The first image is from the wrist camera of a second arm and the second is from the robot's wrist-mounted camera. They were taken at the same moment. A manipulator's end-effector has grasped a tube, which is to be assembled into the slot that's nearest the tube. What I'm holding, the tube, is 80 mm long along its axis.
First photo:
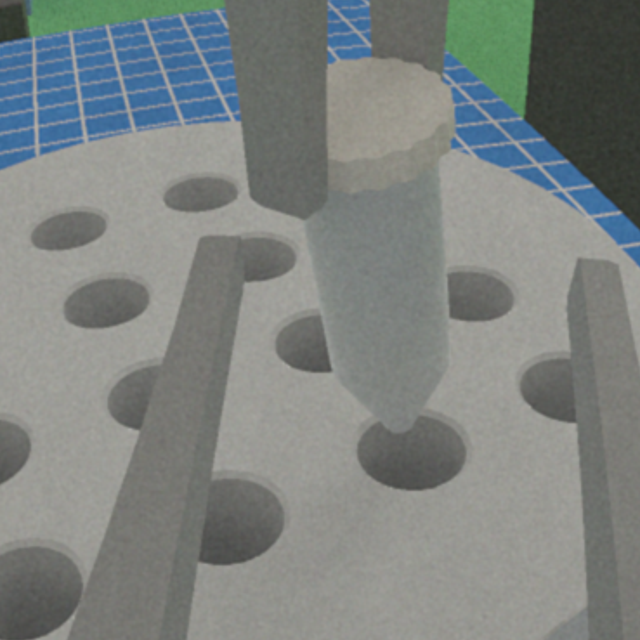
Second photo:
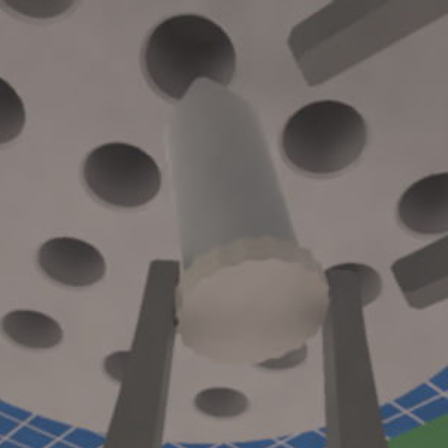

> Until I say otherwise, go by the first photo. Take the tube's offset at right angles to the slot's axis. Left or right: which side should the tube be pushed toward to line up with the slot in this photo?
right

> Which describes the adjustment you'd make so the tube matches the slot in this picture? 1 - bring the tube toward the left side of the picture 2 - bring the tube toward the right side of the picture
2

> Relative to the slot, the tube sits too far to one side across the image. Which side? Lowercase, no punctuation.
left

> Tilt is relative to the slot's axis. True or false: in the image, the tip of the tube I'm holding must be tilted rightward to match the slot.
False

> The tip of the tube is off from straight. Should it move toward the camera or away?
toward

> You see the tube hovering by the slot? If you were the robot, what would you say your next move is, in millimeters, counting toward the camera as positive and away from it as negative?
-2.9 mm

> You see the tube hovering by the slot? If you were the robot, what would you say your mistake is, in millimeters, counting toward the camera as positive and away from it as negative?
+2.9 mm

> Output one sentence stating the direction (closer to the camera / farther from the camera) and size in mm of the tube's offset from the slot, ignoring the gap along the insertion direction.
The tube is 2.9 mm closer to the camera.
